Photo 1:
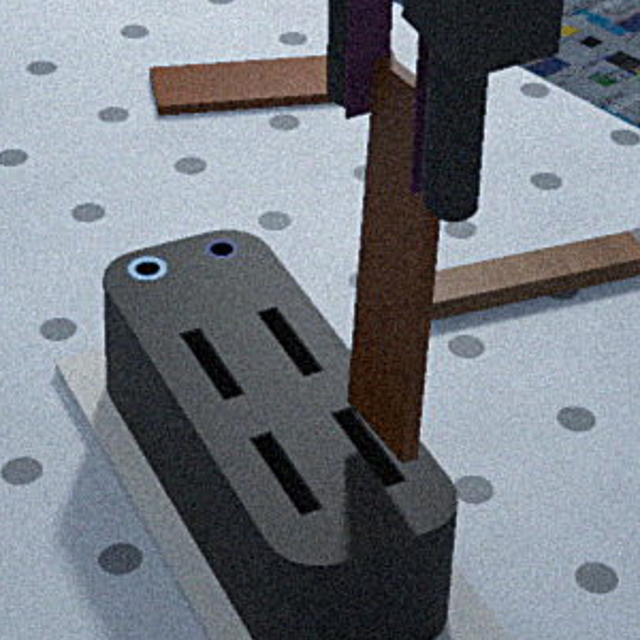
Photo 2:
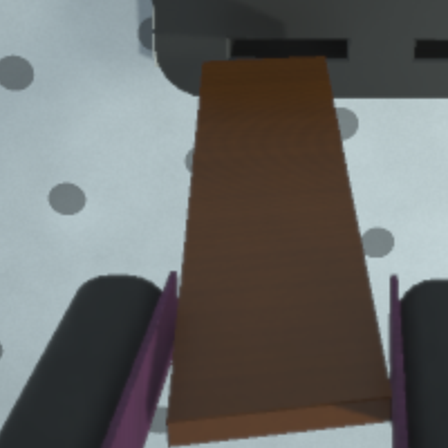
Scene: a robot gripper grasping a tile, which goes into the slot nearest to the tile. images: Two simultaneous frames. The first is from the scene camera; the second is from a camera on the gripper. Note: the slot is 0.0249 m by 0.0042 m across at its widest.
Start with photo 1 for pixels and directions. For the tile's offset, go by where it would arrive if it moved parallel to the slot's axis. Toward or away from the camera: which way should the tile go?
Away from the camera

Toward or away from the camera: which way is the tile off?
Toward the camera

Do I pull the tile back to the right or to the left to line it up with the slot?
left

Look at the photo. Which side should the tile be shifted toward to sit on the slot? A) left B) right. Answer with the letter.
A

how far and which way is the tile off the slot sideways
3 mm right

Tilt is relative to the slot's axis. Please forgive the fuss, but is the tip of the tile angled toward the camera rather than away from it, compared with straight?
Yes

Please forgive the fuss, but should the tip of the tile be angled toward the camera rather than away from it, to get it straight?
No

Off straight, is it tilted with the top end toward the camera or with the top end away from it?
Top away
